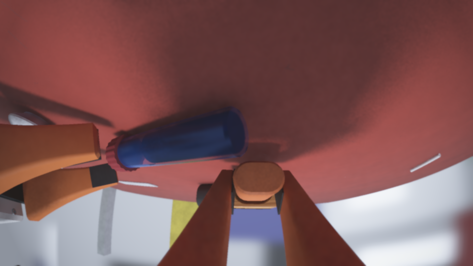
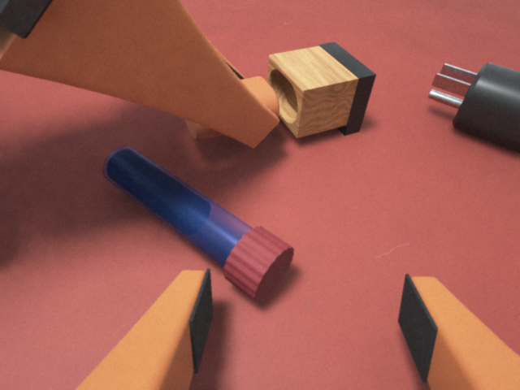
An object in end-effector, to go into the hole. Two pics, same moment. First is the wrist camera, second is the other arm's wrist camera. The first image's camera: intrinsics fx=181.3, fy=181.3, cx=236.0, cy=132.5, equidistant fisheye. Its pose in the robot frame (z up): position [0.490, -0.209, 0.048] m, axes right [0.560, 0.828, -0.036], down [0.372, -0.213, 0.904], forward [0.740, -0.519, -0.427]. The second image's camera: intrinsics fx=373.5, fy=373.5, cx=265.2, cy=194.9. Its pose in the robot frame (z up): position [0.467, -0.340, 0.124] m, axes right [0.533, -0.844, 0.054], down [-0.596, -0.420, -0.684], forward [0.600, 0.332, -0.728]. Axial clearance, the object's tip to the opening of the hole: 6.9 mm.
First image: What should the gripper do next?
It's lined up and straight, so slide it straight in.
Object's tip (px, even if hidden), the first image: (254, 188)
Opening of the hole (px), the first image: (253, 189)
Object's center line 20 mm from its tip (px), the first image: (256, 183)
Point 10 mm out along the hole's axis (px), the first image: (254, 187)
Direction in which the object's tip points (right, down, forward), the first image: [0.03, 0.44, 0.90]
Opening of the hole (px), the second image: (282, 96)
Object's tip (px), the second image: (268, 98)
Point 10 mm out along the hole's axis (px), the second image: (262, 100)
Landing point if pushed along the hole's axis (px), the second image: (282, 95)
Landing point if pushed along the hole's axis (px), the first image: (253, 190)
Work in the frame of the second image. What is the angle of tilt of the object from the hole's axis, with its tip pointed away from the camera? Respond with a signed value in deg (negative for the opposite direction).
-0.4
